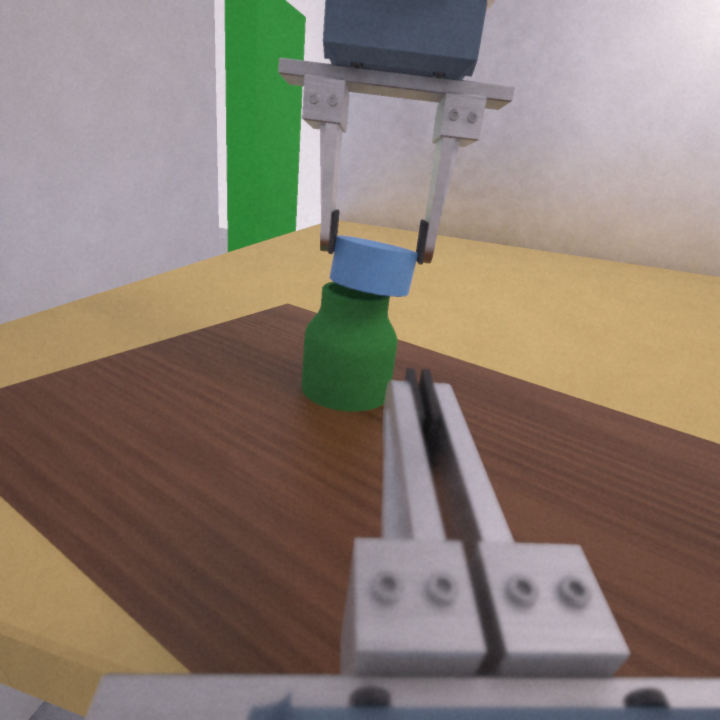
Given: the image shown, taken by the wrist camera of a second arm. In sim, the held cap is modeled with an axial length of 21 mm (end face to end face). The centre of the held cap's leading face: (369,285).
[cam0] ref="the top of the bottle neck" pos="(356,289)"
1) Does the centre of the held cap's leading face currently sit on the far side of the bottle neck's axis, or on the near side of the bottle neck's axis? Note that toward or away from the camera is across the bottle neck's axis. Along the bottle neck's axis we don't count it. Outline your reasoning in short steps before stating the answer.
Lower end at (369,285), bottle neck at (356,289)
Gap along the axis ≈ 5.9 mm
Pushed straight on, it lands at (367,296)
Its miss has a component of 5.8 px to the near side
Scale that way ≈ 0.52 px/mm
Offset = 5.8 / 0.52 = 11.2 mm
Answer: near side
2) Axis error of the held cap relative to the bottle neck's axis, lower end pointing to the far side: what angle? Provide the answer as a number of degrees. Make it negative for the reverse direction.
-6
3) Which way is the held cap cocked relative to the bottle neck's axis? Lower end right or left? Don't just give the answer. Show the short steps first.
Lower end at (369,285)
20 mm back along its center line: (377,246)
If it were straight, that would be at (373,246)
The difference has a component of 3.8 px right
At about 1.99 px/mm, that's 3.8 / 1.99 = 1.9 mm
Its top leans asin(1.9 / 20) = 5° that way, so its lower end points left
Answer: left
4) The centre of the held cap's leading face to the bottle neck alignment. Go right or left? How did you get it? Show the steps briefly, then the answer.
Lower end at (369,285), bottle neck at (356,289)
Gap along the axis ≈ 5.9 mm
Pushed straight on, it lands at (367,296)
Its miss has a component of 12.1 px right
Scale that way ≈ 1.88 px/mm
Offset = 12.1 / 1.88 = 6.4 mm
Answer: left
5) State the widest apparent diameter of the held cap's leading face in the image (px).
81 px
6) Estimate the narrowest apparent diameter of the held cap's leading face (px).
13 px
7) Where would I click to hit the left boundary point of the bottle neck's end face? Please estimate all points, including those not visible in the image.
(323,285)
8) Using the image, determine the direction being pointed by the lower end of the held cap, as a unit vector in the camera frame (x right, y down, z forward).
[-0.21, 0.93, 0.31]
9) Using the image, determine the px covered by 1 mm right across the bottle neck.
1.8
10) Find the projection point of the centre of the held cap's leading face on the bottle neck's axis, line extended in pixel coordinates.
(357,278)
